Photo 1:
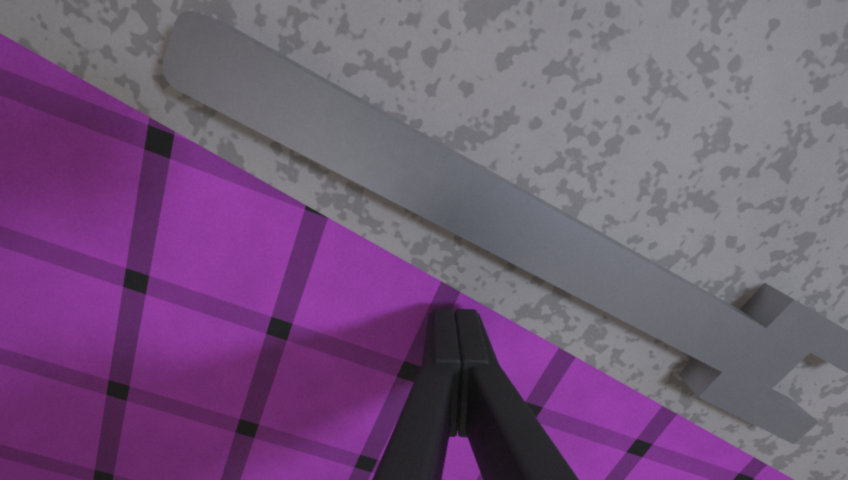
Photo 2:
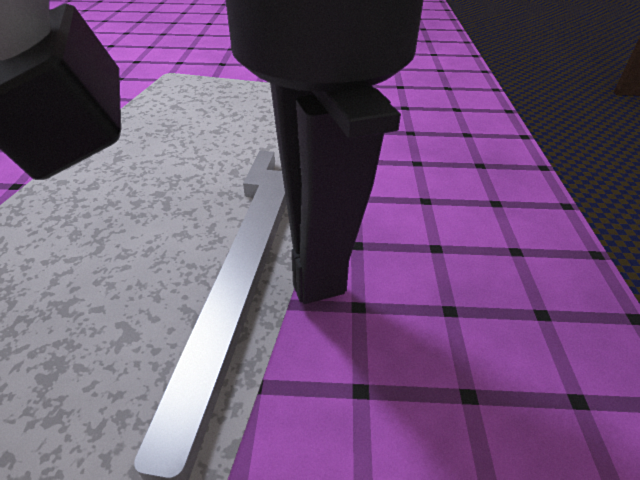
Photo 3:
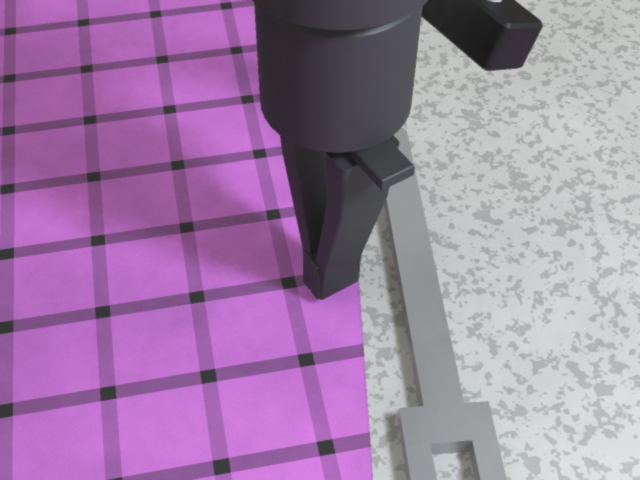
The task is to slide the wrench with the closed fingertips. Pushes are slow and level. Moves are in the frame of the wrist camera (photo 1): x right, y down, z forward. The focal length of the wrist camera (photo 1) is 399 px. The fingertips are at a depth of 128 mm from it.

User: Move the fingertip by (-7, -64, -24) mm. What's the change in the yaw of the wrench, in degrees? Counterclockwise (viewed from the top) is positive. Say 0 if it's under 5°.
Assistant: -16

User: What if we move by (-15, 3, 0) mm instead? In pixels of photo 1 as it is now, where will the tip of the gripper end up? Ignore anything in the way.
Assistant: (405, 352)

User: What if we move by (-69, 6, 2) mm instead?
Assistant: (240, 359)
